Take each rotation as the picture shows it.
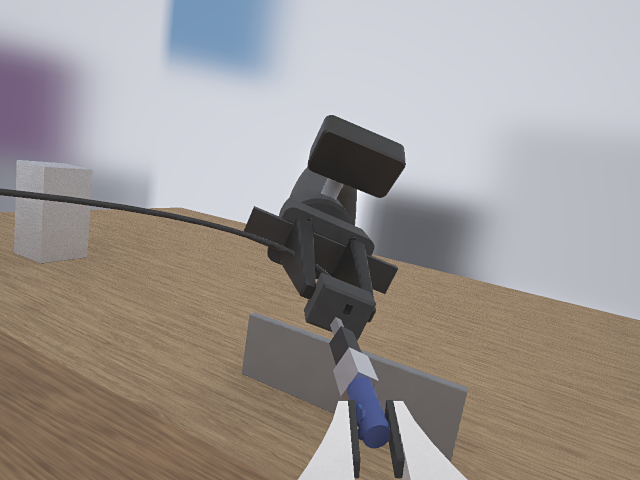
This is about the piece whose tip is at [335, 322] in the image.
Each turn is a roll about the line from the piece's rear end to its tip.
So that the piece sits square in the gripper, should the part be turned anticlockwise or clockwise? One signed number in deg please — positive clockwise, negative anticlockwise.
-32.0
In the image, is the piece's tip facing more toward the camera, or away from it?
away
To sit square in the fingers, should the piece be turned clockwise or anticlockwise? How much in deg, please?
32.0 degrees anticlockwise
